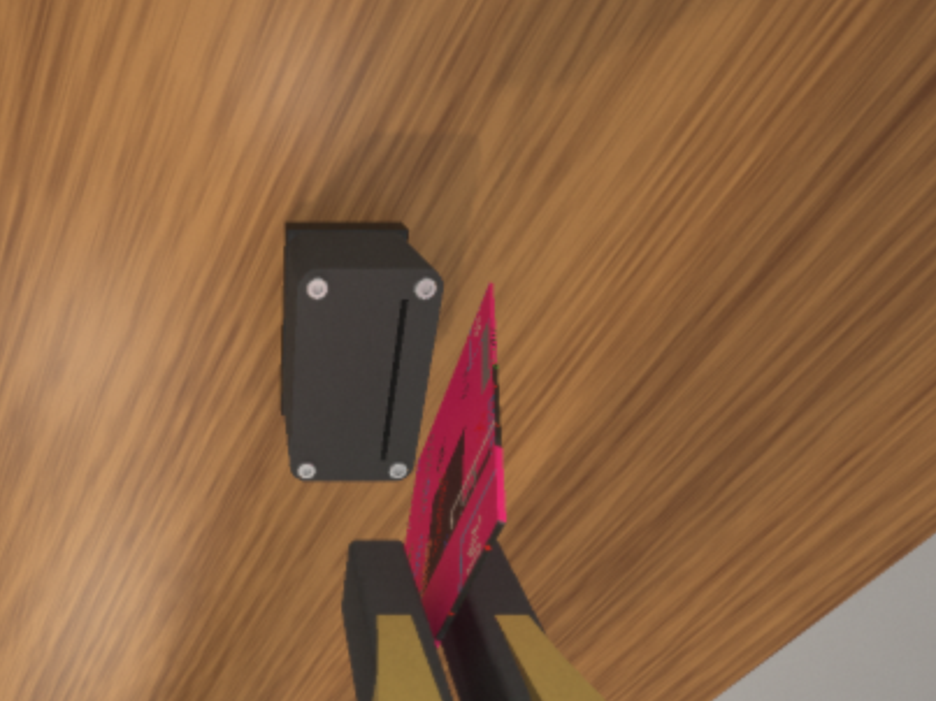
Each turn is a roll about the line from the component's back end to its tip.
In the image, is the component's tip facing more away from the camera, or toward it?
Away

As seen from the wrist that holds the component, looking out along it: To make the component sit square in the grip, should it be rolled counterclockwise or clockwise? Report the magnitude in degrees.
9° counterclockwise

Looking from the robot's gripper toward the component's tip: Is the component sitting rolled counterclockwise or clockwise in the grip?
Clockwise
